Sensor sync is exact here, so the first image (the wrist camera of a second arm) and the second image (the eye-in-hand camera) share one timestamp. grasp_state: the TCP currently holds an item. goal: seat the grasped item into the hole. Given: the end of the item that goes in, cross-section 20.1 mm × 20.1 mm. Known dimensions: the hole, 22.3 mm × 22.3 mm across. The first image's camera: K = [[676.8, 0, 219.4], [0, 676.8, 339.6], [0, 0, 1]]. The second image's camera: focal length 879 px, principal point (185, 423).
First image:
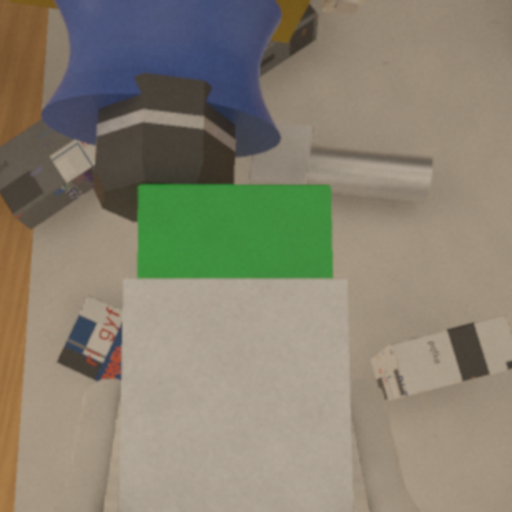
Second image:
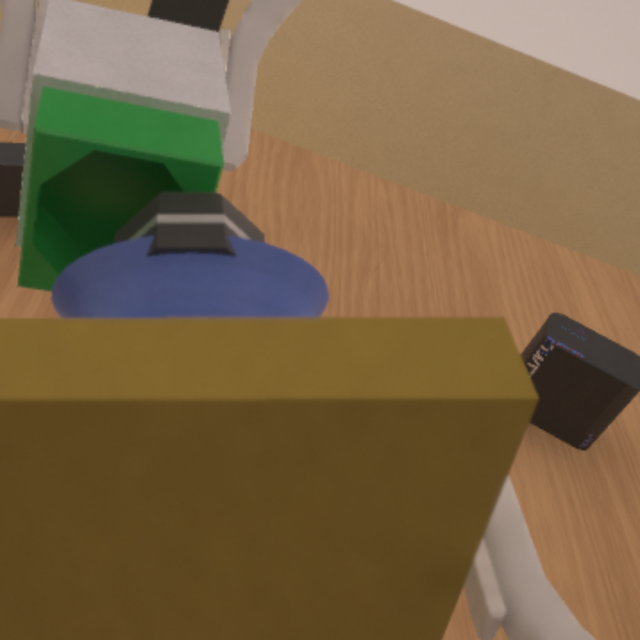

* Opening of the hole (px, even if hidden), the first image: (232, 213)
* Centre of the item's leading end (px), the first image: (162, 205)
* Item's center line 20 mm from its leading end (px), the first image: (166, 80)
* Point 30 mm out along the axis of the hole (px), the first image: (232, 25)
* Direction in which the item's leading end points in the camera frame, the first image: [-0.02, 0.99, -0.16]
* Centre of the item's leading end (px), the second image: (189, 247)
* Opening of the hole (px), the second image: (115, 229)
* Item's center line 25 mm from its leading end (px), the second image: (191, 364)
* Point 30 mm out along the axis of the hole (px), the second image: (108, 368)
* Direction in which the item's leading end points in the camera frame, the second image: [-0.01, -0.71, 0.71]
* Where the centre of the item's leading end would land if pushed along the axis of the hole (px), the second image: (188, 242)
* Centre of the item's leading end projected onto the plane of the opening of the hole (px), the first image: (162, 213)

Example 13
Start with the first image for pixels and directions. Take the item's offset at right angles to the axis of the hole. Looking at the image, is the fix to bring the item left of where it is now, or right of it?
The fix is to bring it right.

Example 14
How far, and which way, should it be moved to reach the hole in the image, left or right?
10 mm right

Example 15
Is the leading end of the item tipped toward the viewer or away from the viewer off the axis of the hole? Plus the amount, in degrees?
2° toward

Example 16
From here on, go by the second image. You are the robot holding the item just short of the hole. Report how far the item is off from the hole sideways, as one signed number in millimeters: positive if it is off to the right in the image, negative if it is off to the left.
+10 mm

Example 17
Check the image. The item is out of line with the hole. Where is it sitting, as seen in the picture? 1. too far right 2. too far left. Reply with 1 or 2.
1

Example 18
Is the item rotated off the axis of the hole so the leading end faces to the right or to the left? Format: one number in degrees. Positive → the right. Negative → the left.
1
